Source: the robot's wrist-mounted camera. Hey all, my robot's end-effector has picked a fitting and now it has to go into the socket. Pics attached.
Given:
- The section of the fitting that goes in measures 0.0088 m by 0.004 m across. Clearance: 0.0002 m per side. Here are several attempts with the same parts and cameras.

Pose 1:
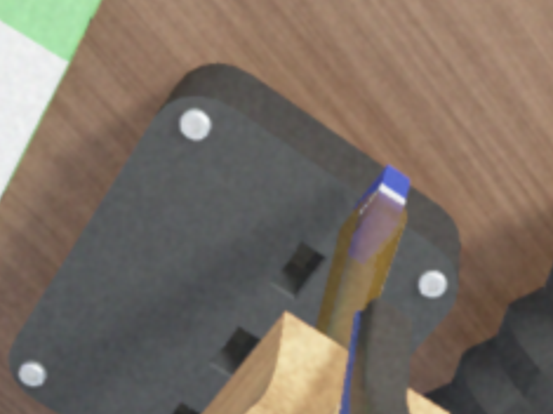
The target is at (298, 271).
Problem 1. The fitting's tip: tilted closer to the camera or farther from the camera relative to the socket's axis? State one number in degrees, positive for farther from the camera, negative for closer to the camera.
-6.0

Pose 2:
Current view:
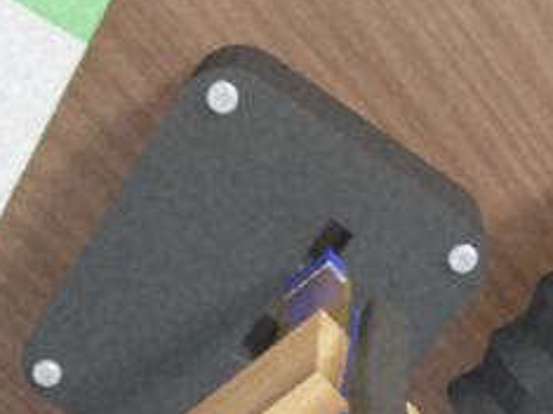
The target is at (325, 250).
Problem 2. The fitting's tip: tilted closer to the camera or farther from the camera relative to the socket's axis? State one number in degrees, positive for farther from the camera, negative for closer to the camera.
4.2

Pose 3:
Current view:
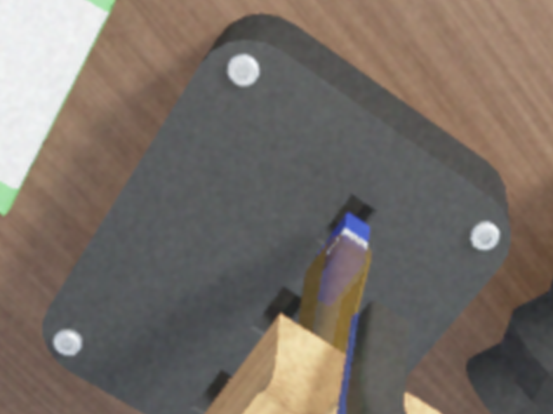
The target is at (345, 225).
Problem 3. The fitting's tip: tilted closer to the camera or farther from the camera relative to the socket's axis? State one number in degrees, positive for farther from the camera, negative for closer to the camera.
0.3

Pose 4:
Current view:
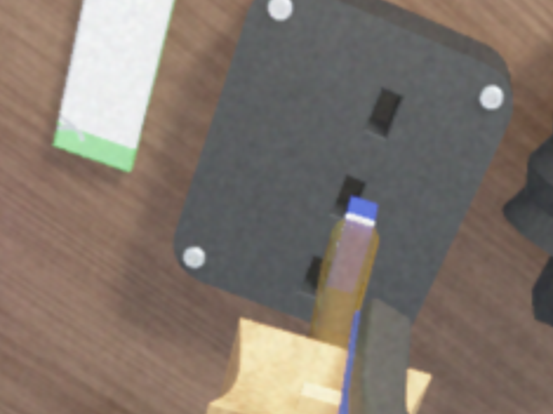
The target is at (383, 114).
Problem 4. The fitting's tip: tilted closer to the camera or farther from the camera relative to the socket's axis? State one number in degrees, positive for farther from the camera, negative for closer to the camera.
-2.2

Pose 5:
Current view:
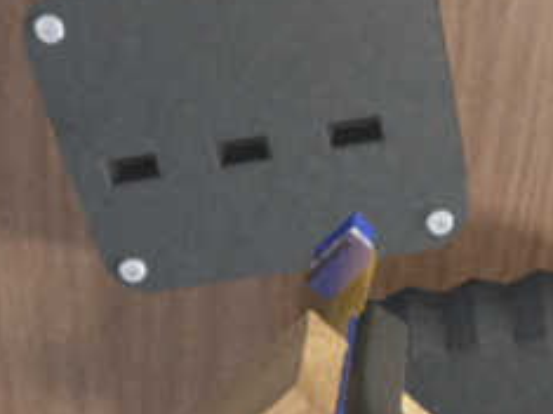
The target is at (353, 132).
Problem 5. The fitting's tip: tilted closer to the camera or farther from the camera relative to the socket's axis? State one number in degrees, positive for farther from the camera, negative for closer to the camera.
0.0

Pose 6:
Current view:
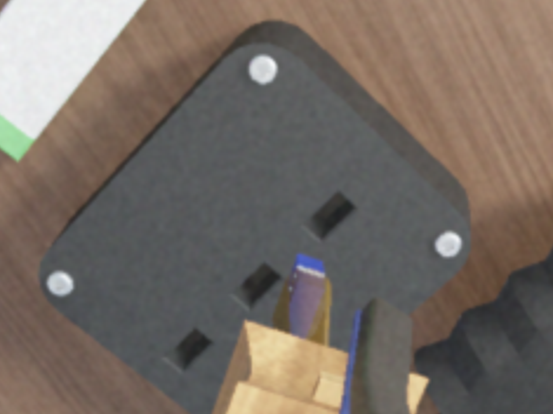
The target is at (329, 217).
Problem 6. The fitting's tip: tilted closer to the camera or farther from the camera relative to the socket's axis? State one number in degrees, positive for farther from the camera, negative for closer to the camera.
8.5

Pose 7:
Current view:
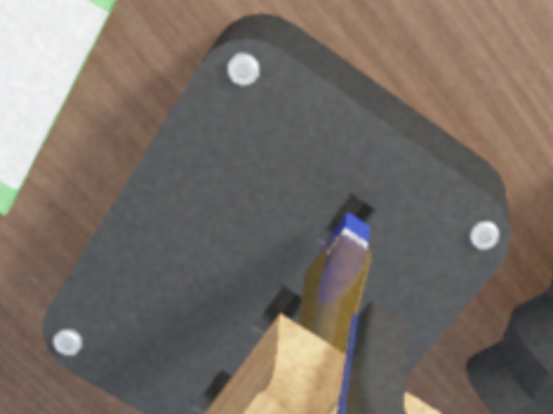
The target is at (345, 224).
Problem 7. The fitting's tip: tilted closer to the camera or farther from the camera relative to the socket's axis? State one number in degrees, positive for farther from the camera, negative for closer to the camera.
0.0
